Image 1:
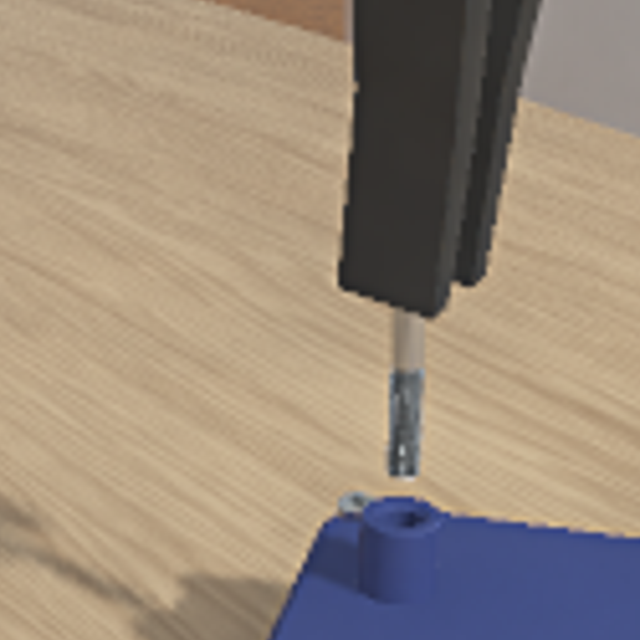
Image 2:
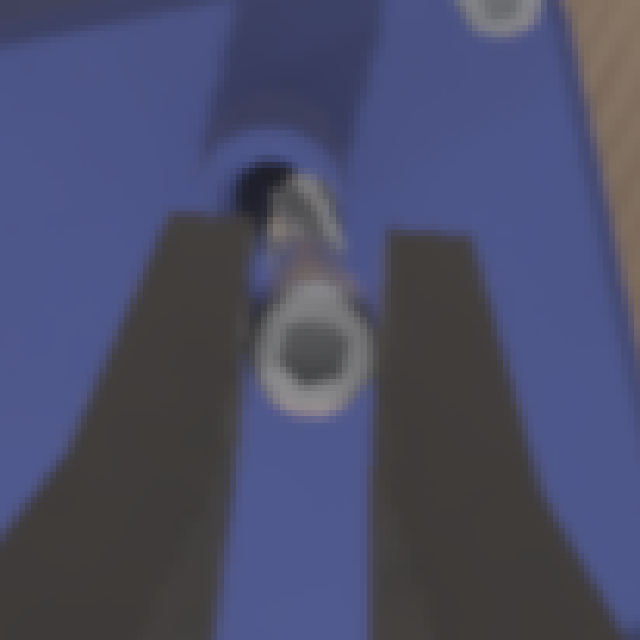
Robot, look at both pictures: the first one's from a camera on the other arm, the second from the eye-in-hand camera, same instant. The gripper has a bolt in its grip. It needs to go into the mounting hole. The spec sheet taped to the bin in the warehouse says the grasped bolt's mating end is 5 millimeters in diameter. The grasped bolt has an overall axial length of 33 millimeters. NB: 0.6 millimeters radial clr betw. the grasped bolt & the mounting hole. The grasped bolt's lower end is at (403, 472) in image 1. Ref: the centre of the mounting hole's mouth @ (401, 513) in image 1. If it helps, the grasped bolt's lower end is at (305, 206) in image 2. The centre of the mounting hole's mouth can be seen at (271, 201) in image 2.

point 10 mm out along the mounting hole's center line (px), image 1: (405, 451)
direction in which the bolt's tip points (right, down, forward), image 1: [0.05, 0.89, 0.46]
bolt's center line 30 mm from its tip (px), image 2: (312, 334)
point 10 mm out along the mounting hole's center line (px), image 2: (270, 238)
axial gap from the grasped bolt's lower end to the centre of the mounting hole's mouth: 5.2 mm
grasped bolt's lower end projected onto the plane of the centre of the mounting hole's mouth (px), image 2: (304, 187)
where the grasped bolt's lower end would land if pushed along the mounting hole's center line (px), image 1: (401, 504)
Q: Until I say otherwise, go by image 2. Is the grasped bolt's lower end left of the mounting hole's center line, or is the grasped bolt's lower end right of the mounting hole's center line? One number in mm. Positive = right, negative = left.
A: 2.5
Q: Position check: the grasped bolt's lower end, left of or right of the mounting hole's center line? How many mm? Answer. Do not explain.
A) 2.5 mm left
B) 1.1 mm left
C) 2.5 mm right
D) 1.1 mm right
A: C
